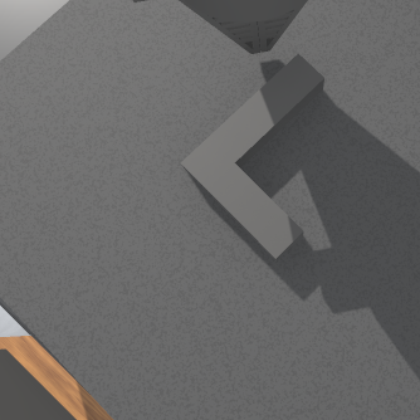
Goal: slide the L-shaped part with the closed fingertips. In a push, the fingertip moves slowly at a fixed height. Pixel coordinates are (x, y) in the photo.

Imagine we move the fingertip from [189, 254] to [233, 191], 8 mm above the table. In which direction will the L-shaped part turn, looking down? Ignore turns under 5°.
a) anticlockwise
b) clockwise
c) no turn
c
